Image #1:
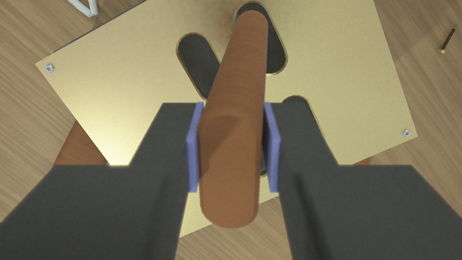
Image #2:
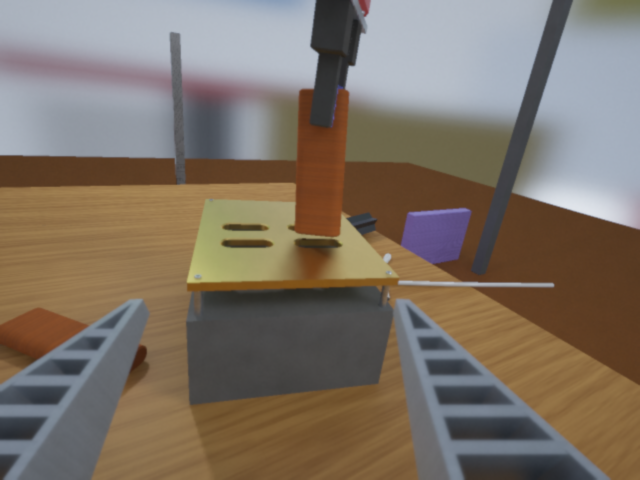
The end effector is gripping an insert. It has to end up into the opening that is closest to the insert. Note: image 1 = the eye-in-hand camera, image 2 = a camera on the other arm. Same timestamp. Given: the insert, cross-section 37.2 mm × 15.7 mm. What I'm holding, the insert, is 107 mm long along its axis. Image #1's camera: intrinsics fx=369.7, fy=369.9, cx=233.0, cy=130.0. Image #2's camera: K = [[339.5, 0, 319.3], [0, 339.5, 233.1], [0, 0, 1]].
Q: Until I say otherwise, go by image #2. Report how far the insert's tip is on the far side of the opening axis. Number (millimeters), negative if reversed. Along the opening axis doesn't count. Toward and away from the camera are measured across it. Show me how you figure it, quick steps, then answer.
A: Image #2: tip at (317,233), opening at (318,242)
Image #1: tip at (251,47), opening at (261,40)
Let g be the gap along the axis, d the offset away from image #2's camera, and s the offset to the right in image #2
s ≈ -1.8 mm
In image #2 it looks 7.1 mm out along the axis: 0.92 g + 0.39 d = 7.1
In image #1 it looks -6.0 mm across the axis (right is positive): -0.97 d + 0.25 s = -6.0
Solving: g = 5.3 mm, d = 5.7 mm
=> 5.7

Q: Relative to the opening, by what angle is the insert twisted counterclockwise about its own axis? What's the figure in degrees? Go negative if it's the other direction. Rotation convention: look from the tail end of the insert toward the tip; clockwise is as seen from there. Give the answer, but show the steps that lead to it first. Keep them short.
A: Across its tip, its midline runs from (296,231) to (338,235)
Matched to the opening, that would run from (296,234) to (337,233)
So it's rolled about 27° clockwise
=> -27

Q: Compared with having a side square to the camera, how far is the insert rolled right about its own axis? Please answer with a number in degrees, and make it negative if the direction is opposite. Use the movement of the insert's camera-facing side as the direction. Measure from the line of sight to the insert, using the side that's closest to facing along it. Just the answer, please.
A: -12

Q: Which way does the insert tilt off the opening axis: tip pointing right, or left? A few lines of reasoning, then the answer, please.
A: Tip at (317,233)
50 mm back along its center line: (320,170)
If it were straight, that would be at (324,171)
The difference has a component of 4.2 px left
At about 1.33 px/mm, that's 4.2 / 1.33 = 3.2 mm
Its tail end leans asin(3.2 / 50) = 4° that way, so its tip points right
=> right

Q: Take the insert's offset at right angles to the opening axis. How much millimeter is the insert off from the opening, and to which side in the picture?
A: 1.8 mm to the left

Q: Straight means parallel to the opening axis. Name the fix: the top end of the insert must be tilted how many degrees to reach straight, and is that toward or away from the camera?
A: 7 degrees toward the camera
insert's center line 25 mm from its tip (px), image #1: (248,64)
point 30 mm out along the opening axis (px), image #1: (267,53)
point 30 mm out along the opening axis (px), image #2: (322,206)
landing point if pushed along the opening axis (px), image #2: (316,240)
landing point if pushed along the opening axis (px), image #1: (250,45)

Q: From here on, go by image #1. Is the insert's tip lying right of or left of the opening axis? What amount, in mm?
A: 5.2 mm left

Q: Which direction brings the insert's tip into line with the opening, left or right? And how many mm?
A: 5.2 mm right
